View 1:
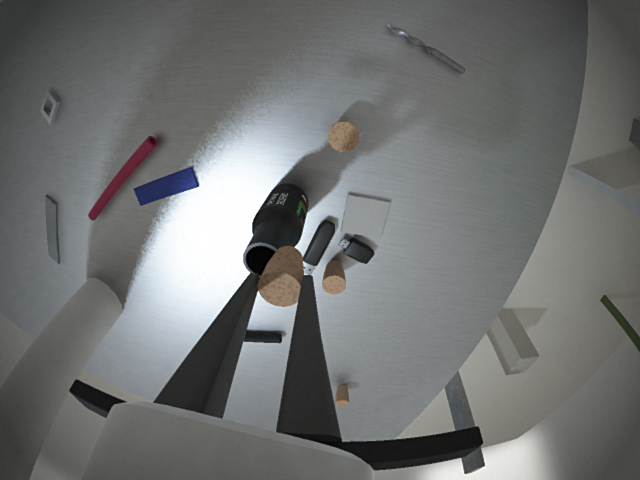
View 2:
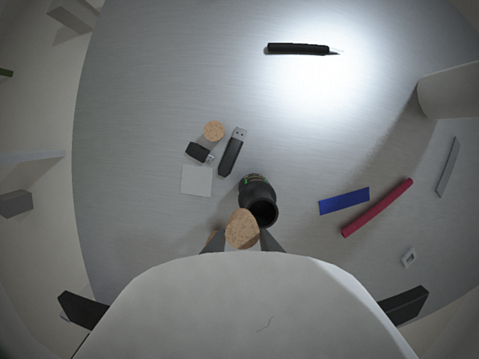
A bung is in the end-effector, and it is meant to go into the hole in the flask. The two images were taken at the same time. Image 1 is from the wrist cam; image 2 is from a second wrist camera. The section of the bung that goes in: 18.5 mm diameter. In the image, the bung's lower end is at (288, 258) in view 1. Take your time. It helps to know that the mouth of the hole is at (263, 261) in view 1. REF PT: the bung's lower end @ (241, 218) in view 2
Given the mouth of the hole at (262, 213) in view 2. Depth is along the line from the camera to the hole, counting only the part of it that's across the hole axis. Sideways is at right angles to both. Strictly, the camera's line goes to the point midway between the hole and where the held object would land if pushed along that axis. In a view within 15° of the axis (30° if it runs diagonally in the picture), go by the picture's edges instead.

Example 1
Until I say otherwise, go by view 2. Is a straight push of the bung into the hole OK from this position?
Not yet. Move the bung 14 mm to the right and 1 mm toward the viewer. Then push it straight in.
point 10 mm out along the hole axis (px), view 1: (258, 272)
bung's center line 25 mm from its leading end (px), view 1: (279, 289)
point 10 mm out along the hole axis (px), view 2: (263, 219)
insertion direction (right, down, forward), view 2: [0.00, -0.16, 0.99]
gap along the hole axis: 0 mm
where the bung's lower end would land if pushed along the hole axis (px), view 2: (241, 218)
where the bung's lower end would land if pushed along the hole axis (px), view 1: (288, 258)
